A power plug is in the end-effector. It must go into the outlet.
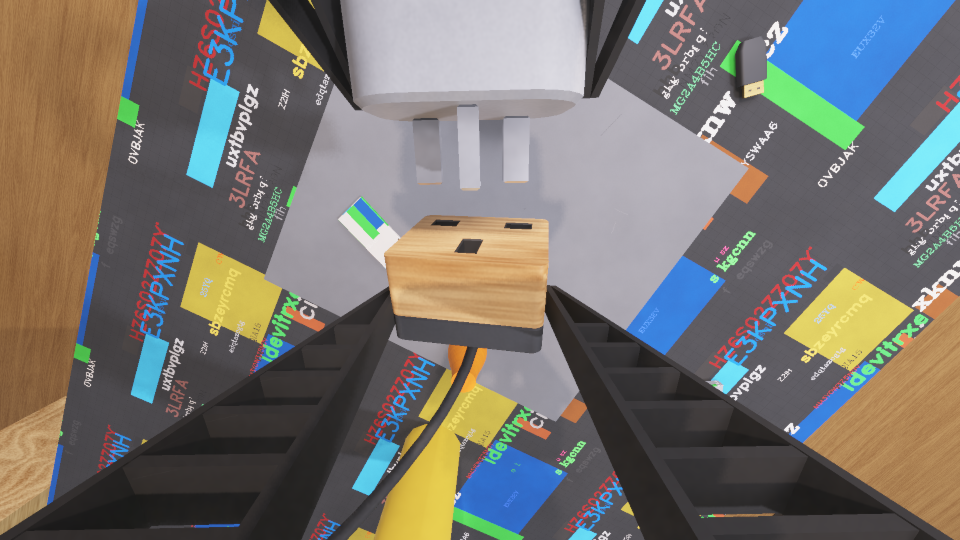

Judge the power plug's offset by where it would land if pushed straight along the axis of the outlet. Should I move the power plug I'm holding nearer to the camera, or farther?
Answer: I should move it farther.

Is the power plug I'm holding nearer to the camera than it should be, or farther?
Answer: It's nearer than it should be.

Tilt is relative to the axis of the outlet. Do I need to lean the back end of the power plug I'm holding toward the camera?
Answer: Yes.

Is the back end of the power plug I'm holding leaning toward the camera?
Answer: No.
